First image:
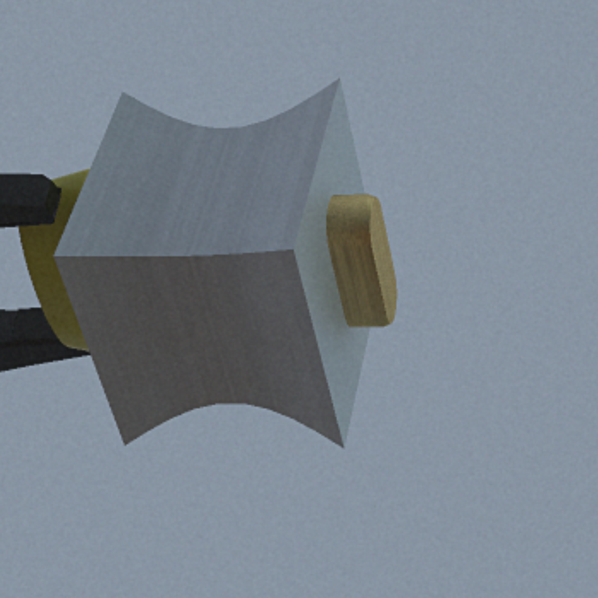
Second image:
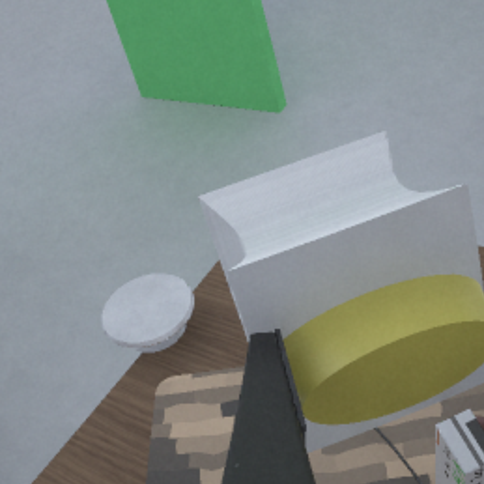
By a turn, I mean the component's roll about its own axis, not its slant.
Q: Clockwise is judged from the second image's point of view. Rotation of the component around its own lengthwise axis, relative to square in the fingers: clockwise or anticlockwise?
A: Anticlockwise
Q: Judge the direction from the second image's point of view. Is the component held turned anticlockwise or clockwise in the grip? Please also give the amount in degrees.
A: Anticlockwise, 17°
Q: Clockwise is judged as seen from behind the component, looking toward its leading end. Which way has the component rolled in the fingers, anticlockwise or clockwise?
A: Anticlockwise
